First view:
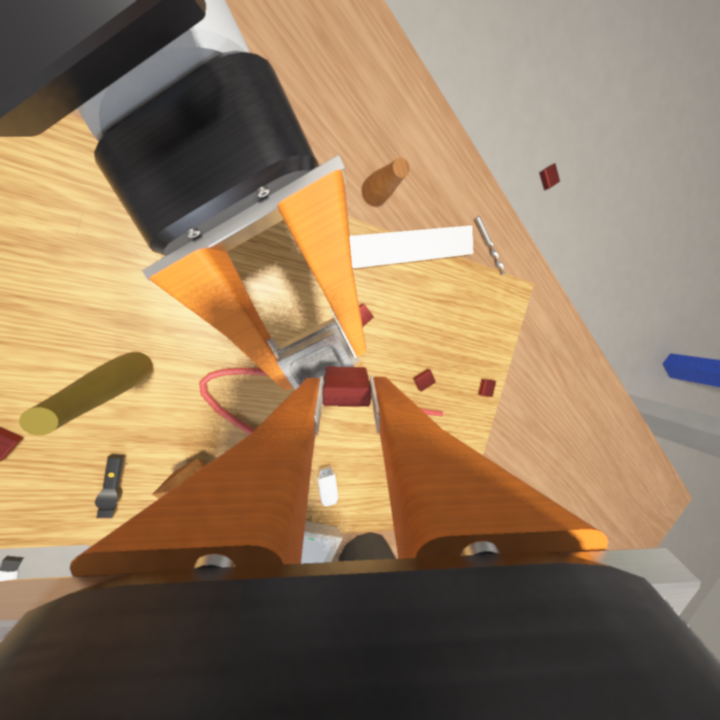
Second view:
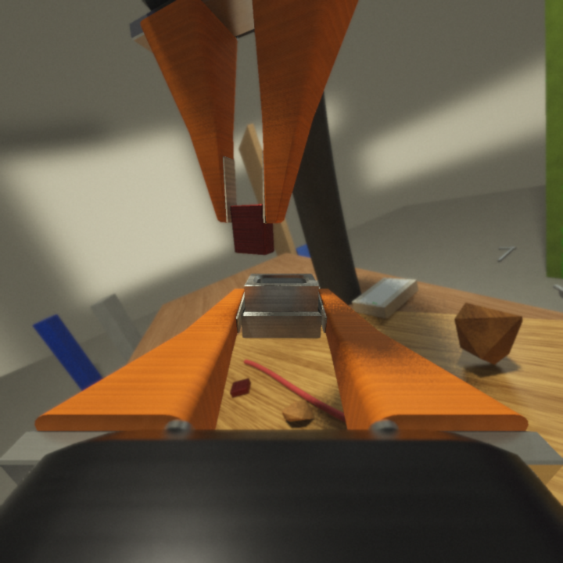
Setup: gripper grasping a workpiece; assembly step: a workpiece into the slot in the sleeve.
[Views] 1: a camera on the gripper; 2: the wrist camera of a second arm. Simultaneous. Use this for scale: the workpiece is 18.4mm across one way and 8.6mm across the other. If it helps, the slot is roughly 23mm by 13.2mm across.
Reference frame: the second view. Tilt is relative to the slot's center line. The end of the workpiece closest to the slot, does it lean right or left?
It leans right.

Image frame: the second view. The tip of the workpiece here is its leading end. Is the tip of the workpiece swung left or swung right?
It's swung right.

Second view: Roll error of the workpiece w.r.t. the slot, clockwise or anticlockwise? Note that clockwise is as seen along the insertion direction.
Clockwise

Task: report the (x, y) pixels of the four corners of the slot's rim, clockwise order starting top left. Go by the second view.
(258, 275), (304, 275), (307, 282), (255, 282)

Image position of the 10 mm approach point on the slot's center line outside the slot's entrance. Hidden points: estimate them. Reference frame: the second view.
(281, 257)

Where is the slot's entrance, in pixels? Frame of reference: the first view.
(316, 366)

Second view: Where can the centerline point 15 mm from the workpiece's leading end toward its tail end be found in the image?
(251, 220)

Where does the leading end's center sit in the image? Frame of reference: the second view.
(254, 252)

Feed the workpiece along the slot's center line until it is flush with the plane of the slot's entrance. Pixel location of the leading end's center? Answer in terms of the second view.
(255, 276)

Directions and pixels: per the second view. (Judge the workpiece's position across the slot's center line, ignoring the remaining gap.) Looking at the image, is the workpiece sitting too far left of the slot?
Yes

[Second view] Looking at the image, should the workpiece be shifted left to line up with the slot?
No

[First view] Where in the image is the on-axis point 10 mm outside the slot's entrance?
(314, 376)

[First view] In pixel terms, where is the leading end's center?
(346, 375)

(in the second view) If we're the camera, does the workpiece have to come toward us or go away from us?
toward us

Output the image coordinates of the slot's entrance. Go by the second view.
(281, 278)

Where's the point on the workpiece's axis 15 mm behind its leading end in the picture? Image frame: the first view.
(346, 389)

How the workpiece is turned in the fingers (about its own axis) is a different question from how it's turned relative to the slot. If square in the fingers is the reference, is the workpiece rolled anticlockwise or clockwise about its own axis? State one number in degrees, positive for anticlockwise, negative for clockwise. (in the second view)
-3

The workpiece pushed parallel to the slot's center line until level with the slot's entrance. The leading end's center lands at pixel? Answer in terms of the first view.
(345, 364)

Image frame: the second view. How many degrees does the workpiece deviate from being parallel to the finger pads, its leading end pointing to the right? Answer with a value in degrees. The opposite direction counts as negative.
1

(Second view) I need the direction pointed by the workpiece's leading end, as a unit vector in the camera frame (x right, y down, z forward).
[0.04, 0.95, 0.31]

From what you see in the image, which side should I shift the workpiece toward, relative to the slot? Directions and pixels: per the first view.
The left

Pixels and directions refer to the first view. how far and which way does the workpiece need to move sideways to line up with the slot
14 mm left
